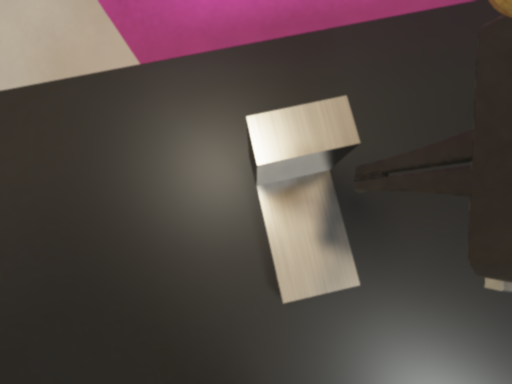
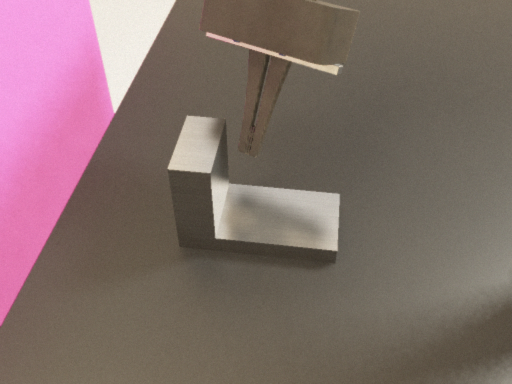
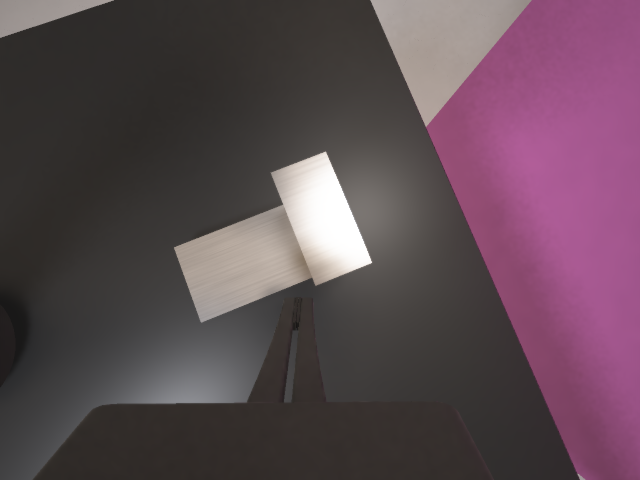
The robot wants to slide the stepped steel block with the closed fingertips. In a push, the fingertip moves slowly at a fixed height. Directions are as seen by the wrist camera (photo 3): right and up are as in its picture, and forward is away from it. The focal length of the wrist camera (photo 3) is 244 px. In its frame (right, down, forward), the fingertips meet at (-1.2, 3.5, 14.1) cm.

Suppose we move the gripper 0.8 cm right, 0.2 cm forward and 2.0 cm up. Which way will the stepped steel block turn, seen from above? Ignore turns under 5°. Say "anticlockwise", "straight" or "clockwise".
anticlockwise

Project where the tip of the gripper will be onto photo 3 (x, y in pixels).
(312, 265)

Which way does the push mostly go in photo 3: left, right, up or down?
up

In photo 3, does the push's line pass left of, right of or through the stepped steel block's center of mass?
Right of it

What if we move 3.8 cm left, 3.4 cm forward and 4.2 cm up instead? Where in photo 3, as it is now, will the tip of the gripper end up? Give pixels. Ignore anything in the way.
(249, 229)

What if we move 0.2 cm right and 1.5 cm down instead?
(302, 327)

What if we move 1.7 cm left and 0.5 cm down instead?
(269, 308)
